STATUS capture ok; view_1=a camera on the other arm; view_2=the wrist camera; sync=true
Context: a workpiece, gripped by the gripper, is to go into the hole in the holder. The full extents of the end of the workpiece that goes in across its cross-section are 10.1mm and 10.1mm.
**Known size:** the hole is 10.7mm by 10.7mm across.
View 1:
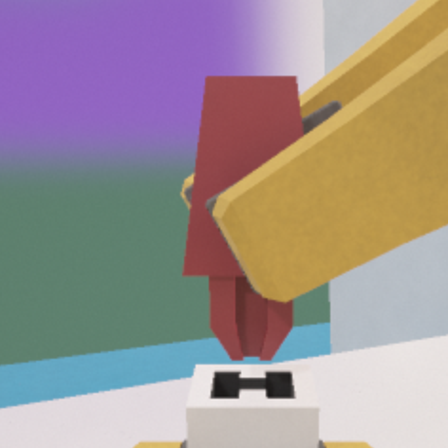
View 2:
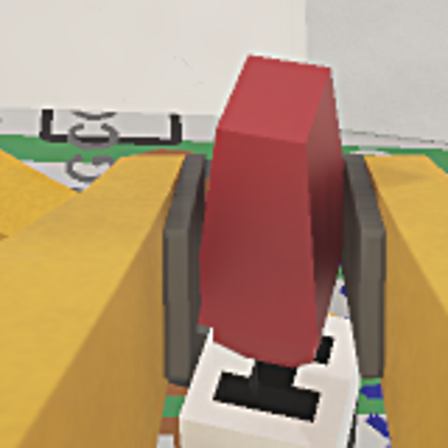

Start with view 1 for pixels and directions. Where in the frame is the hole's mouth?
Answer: (252, 383)
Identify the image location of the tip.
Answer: (251, 354)
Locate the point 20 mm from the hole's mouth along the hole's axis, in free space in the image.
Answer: (252, 231)
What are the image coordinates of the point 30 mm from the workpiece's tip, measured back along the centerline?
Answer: (251, 111)
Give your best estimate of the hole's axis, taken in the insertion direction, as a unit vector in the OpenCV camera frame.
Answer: [0.00, 0.95, 0.31]
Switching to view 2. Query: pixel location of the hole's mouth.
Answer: (275, 368)
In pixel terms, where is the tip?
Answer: (275, 343)
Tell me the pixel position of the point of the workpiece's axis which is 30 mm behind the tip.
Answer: (275, 129)
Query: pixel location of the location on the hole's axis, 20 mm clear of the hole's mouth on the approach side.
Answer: (274, 240)
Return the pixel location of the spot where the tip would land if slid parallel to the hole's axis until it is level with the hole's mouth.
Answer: (275, 366)
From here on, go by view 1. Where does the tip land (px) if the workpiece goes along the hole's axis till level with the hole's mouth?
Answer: (251, 383)
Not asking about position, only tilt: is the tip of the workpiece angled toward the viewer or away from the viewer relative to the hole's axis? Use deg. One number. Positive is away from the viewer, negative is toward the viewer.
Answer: 0
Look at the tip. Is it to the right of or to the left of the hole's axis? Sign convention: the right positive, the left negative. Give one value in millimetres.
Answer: 0
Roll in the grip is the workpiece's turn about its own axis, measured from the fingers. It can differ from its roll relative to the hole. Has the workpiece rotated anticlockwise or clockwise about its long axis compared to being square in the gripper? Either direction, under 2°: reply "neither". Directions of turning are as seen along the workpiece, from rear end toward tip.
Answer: Clockwise
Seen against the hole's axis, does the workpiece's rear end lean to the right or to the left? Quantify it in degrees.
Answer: 0°
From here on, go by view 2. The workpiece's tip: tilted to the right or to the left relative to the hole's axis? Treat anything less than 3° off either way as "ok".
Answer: ok
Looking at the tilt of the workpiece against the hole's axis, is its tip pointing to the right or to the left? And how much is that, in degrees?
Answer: 0°
